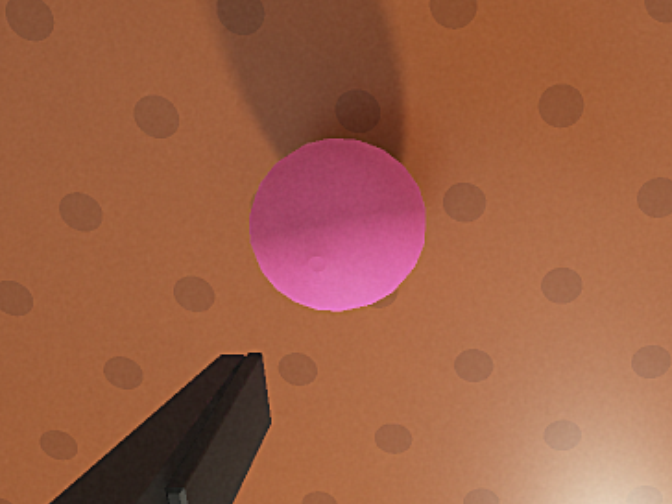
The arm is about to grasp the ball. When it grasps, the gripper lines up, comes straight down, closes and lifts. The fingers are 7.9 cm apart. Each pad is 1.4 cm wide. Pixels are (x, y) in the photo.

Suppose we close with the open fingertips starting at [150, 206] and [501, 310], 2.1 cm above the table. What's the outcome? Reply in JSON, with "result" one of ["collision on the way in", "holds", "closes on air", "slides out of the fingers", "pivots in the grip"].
{"result": "holds"}
